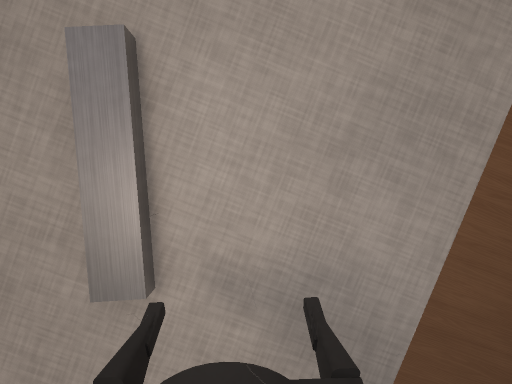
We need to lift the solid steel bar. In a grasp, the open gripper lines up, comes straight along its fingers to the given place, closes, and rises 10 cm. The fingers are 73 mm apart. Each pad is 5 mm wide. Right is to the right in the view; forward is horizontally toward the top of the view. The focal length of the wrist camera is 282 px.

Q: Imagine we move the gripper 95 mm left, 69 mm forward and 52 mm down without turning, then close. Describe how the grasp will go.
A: It's held firmly, and lifts cleanly.

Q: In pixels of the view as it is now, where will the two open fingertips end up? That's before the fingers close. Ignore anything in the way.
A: (48, 176) and (154, 173)

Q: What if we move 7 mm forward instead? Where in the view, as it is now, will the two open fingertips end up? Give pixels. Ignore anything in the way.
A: (164, 294) and (303, 290)

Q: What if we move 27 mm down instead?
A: (178, 287) and (295, 283)

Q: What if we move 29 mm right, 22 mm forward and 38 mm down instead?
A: (225, 247) and (335, 244)

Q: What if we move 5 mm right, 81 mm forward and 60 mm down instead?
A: (194, 159) and (295, 157)

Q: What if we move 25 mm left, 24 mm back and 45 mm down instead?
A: (148, 311) and (254, 308)

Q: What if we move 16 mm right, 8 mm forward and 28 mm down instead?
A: (203, 273) and (319, 270)
